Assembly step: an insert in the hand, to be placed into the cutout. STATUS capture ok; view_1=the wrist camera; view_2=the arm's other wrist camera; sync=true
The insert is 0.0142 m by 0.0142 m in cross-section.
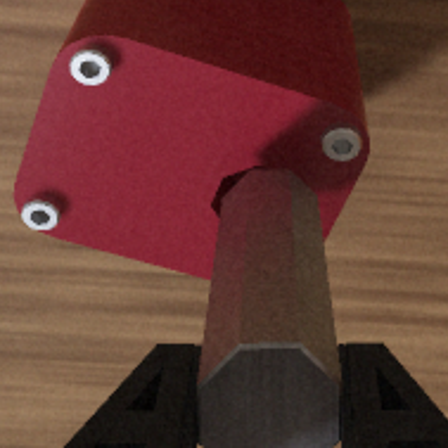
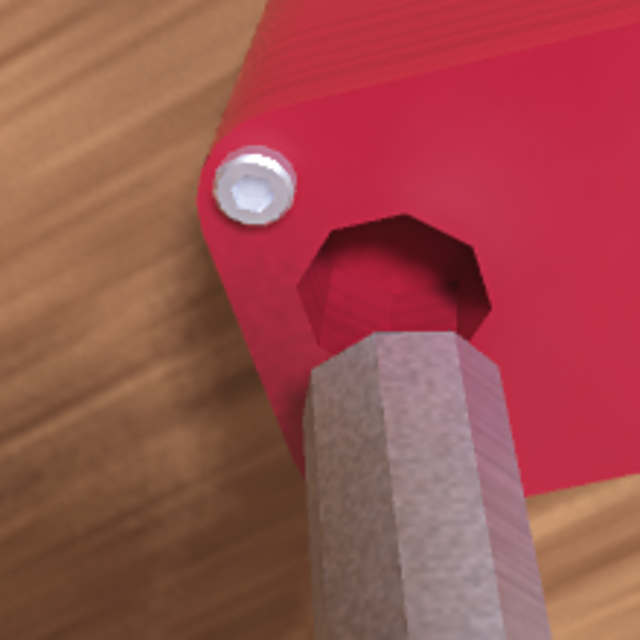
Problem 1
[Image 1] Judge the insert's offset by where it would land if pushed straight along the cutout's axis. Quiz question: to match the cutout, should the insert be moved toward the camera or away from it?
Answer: Away from it
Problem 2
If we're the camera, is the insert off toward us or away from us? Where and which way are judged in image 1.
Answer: toward us
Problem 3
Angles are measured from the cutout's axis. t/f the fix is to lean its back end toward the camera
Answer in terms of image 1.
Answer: false
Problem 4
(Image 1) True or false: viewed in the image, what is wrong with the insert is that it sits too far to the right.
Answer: True
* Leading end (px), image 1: [270, 214]
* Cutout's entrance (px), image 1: [259, 204]
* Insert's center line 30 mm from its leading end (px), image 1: [269, 359]
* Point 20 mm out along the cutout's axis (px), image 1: [254, 321]
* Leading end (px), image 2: [400, 388]
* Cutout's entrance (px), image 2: [394, 297]
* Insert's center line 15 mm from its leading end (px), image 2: [423, 578]
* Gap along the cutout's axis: 6 mm
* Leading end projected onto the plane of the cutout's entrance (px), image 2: [404, 340]
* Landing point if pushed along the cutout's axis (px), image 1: [270, 185]
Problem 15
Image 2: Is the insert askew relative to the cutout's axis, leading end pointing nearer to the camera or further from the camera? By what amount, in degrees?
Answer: Nearer, 14°
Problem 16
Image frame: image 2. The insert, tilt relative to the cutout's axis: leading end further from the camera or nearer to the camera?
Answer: Nearer
